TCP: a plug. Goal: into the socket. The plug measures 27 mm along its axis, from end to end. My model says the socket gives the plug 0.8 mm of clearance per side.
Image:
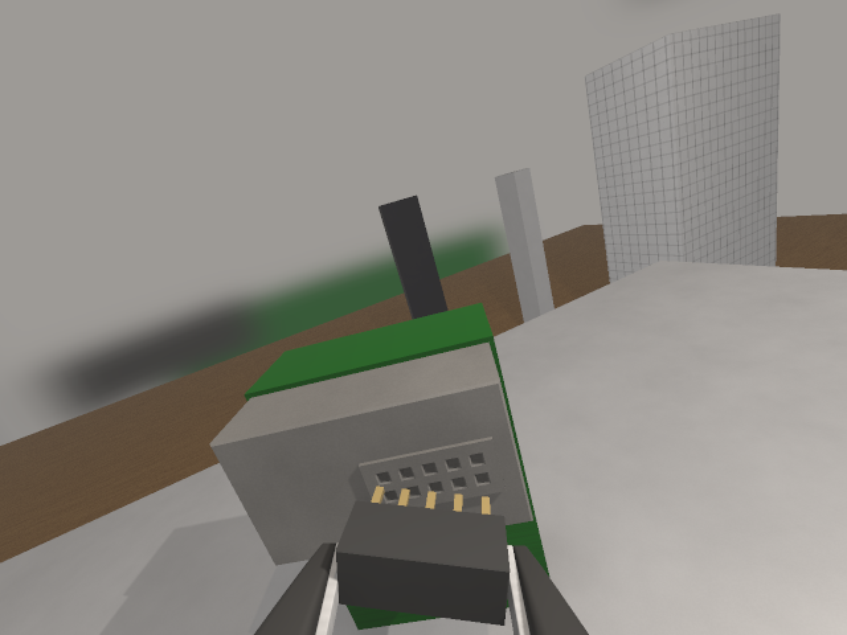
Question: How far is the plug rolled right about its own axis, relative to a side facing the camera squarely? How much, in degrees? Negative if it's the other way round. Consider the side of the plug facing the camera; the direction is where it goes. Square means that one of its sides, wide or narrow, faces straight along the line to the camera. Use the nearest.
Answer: -5
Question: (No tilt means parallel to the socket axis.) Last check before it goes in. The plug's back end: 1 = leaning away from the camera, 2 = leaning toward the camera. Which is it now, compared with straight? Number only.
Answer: 2
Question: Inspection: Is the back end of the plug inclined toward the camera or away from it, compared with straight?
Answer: The back end is inclined 3° toward the camera.
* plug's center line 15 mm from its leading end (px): (425, 547)
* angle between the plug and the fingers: 11°
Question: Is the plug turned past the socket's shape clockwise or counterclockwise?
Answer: clockwise
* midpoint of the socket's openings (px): (432, 478)
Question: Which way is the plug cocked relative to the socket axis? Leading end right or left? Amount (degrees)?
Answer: 5° right
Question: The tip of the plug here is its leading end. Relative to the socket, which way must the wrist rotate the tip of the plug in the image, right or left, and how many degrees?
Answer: Left, 5 degrees
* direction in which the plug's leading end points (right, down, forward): [0.12, -0.27, 0.96]
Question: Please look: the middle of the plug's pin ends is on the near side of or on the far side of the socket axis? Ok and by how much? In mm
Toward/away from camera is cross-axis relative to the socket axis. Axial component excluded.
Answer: 0 mm
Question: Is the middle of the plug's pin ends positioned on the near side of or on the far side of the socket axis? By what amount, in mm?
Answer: 0 mm
